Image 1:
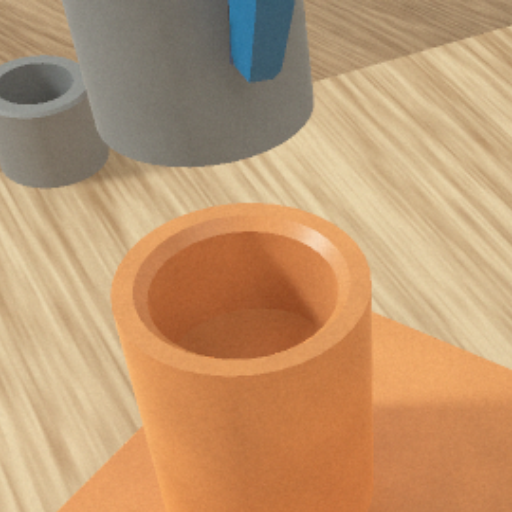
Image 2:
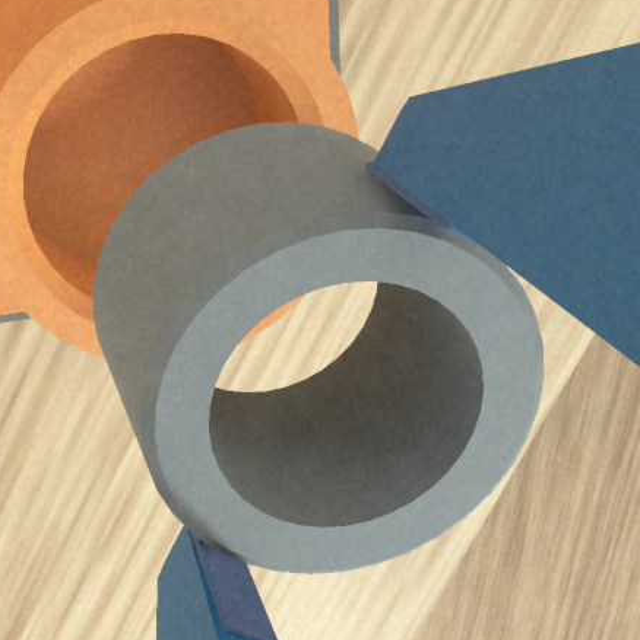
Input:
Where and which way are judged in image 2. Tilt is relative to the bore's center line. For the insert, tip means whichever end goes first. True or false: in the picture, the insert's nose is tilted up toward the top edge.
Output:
True
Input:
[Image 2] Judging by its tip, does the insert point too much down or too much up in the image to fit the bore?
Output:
up
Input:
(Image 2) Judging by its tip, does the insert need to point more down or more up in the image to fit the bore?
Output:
down
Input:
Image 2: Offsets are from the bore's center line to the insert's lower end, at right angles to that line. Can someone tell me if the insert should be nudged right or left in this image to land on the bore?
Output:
It should be nudged left.
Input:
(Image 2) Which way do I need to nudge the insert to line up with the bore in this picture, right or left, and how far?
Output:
Left, 1.0 mm
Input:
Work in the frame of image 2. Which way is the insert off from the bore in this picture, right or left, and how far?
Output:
Right, 1.0 mm
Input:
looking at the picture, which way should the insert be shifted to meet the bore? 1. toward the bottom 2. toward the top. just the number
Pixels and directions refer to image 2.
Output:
2
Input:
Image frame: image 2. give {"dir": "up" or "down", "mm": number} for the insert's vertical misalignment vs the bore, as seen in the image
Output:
{"dir": "down", "mm": 1.6}
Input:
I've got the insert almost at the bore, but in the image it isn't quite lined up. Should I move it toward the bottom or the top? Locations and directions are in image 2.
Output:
top
